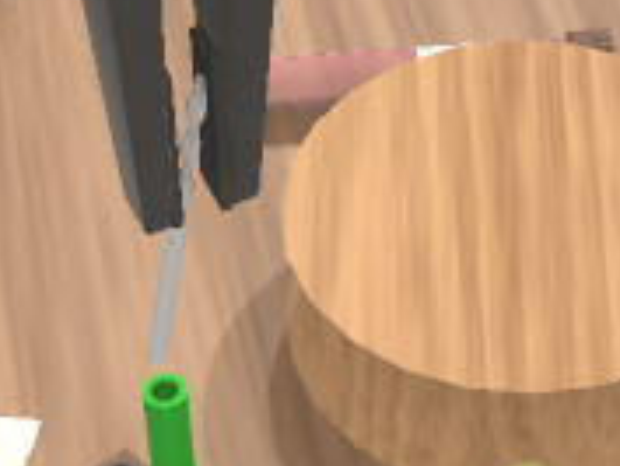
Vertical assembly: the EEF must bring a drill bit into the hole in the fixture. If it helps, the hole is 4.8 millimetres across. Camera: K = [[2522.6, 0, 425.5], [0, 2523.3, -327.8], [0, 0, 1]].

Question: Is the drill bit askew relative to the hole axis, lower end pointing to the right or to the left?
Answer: Left

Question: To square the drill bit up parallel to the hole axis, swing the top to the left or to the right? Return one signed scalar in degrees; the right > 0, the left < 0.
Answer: -11

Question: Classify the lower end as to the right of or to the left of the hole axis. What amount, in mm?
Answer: 0.9 mm left

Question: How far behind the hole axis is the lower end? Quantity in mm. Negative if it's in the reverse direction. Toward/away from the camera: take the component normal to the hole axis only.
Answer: 1.2

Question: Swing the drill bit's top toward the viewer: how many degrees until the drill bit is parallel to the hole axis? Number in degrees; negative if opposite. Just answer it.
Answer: 2

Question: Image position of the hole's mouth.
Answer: (164, 390)

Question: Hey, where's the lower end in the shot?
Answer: (155, 359)

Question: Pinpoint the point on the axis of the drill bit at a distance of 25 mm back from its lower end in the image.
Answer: (173, 247)

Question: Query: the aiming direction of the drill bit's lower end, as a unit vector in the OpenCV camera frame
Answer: [-0.17, 0.87, 0.47]

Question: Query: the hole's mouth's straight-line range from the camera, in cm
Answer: 45.0 cm

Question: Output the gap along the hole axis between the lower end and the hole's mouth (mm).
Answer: 6.4

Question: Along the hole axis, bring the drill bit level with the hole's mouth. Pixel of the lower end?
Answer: (158, 385)

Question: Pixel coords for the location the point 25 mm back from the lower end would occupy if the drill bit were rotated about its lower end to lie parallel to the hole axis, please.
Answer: (143, 253)

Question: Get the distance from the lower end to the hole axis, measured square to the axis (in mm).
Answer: 1.5
